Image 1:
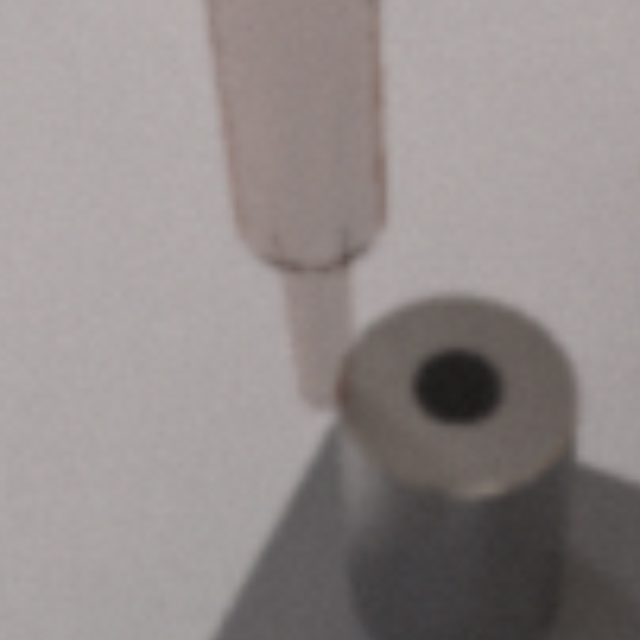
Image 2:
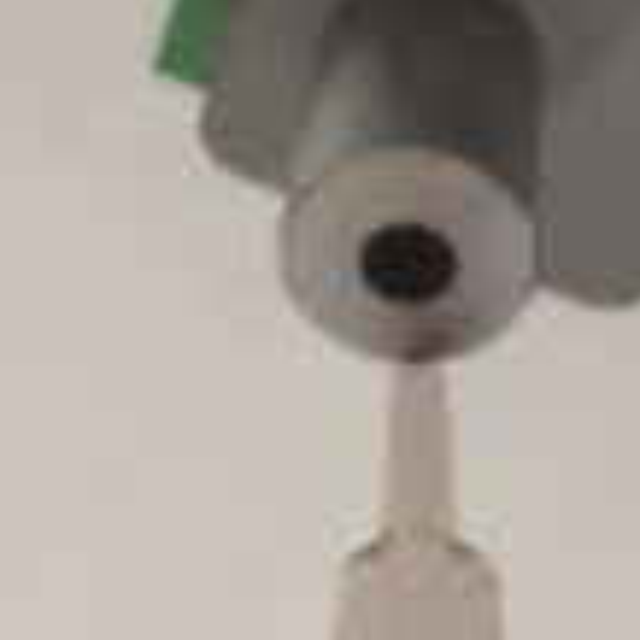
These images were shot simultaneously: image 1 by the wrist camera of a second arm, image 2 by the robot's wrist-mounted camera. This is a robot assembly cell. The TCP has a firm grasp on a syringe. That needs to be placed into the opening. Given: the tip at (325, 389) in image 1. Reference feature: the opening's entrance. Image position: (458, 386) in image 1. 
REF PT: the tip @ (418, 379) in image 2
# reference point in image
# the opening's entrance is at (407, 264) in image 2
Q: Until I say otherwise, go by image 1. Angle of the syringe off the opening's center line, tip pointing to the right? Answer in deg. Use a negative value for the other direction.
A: 1

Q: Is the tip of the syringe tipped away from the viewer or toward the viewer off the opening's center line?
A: away

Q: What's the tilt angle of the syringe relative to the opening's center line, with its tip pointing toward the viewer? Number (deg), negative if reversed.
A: -3

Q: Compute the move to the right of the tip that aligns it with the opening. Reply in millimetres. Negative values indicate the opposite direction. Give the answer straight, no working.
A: 9.8

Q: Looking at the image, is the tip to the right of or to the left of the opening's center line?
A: left
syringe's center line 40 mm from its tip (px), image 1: (293, 9)
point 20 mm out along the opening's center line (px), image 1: (461, 206)
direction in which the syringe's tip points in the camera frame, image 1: [0.06, 0.72, 0.69]
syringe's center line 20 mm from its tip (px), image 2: (418, 578)
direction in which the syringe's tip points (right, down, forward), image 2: [0.02, -0.60, 0.80]
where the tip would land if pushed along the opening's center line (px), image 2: (418, 376)
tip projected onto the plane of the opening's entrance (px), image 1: (325, 391)

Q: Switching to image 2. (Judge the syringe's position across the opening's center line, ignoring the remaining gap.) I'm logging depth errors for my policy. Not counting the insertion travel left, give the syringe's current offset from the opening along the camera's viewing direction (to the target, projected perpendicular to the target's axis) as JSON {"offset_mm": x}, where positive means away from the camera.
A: {"offset_mm": 9.7}

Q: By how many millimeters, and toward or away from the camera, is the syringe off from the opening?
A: 9.7 mm away from the camera.

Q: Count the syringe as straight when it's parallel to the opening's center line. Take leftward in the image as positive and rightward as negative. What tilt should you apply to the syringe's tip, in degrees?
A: -3°

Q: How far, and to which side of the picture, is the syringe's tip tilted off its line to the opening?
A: 3° to the left

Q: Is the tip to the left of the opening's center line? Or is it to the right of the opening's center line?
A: right

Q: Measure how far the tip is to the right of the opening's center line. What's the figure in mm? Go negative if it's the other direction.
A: 1.5
